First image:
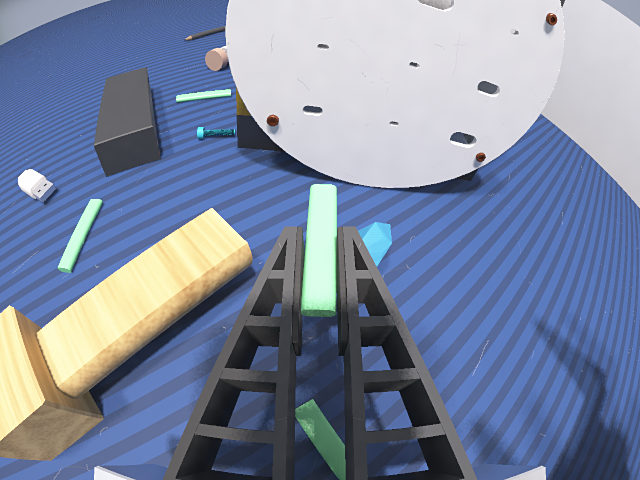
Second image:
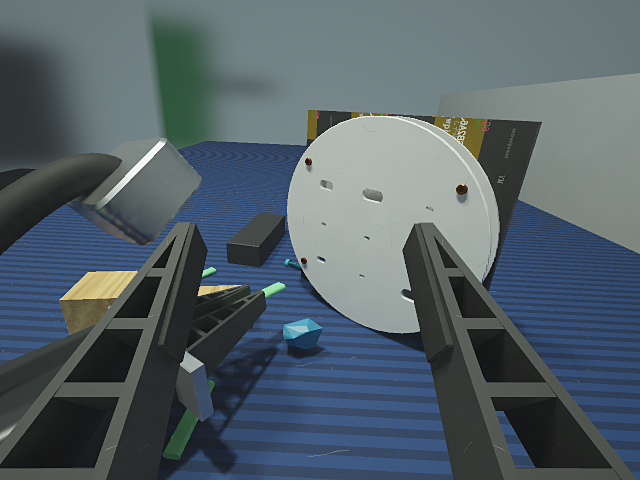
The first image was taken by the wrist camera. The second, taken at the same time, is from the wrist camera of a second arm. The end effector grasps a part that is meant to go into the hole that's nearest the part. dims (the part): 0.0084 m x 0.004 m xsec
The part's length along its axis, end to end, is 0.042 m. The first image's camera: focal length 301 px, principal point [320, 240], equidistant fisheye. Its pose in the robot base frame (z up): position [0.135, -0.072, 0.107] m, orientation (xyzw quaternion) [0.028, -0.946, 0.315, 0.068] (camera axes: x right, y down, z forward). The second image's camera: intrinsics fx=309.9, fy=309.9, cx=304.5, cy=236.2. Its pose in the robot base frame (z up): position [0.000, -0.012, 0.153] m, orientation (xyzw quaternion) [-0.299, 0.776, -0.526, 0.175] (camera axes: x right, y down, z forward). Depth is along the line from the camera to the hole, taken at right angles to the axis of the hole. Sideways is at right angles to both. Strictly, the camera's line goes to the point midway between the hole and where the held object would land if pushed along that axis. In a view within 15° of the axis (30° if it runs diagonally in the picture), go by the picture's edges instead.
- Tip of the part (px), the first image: [323, 189]
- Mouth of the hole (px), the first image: [312, 110]
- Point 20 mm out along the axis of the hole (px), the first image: [311, 134]
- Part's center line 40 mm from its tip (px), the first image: [318, 305]
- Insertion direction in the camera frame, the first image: [0.01, -0.80, 0.60]
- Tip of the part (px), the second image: [281, 285]
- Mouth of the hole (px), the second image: [321, 259]
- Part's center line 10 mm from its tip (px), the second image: [270, 291]
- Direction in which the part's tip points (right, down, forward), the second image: [0.67, -0.24, 0.70]
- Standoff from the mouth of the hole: 50.1 mm
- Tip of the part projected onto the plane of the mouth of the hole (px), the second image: [325, 261]
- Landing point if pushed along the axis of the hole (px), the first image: [323, 112]

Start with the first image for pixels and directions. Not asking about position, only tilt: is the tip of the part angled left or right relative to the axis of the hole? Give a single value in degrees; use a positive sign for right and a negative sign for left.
2

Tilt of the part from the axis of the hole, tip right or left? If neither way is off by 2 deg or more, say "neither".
neither

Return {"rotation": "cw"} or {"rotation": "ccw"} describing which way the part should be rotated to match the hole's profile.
{"rotation": "cw"}

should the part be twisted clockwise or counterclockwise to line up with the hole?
clockwise

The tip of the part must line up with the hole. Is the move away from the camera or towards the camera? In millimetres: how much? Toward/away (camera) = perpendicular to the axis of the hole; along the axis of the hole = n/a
Towards, 0.6 mm

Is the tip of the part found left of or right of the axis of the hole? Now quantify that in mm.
Right, 4.8 mm

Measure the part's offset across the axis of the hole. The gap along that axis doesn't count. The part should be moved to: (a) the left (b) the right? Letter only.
a
